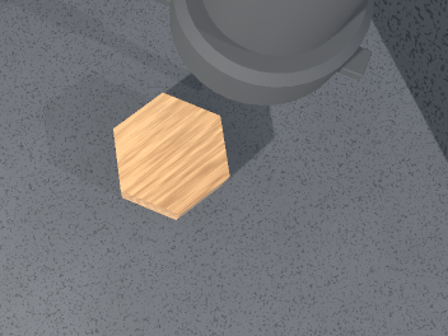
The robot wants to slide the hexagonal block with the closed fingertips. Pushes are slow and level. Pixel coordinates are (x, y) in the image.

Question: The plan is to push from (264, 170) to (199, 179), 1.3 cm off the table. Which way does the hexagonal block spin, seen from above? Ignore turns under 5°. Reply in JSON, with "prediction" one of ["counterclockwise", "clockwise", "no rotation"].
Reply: {"prediction": "clockwise"}
